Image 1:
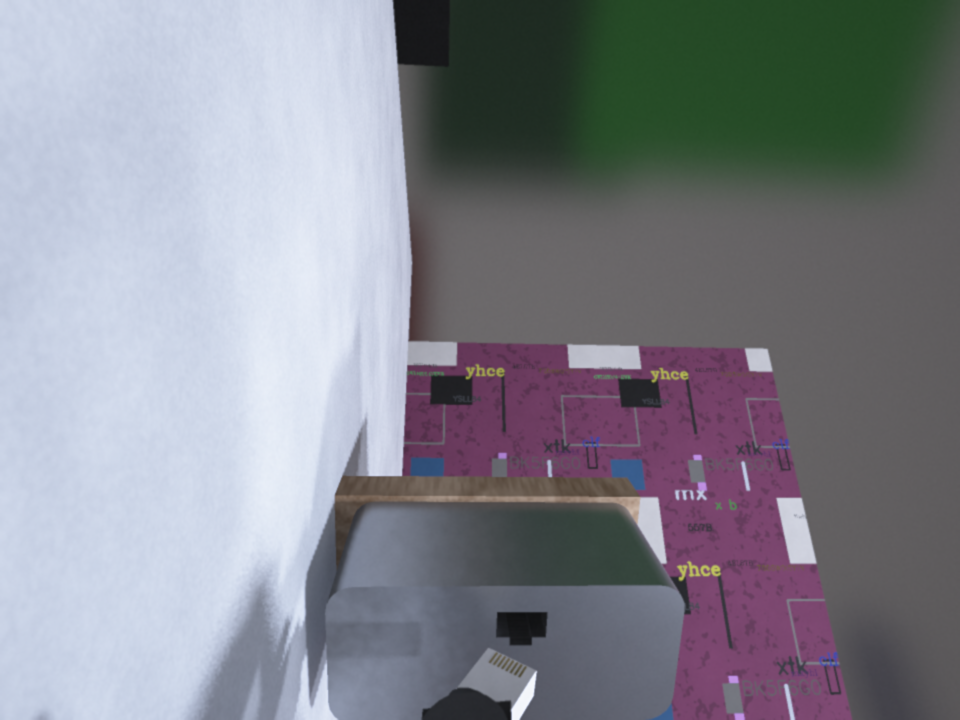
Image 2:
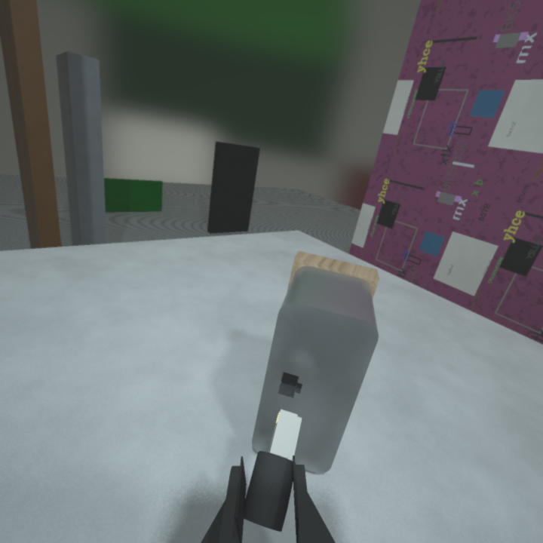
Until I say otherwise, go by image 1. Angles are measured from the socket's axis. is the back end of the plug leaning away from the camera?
no

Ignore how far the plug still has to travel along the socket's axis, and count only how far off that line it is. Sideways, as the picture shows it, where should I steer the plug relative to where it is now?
Further right

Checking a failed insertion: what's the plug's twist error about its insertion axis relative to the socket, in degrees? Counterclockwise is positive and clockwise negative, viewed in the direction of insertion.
-3°

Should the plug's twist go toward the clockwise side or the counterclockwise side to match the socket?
counterclockwise

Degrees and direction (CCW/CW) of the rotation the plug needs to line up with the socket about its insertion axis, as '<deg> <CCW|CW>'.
3 CCW

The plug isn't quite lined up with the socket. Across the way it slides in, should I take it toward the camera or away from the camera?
toward

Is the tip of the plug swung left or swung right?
It's swung right.

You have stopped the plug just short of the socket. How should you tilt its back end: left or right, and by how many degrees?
Right, 32°
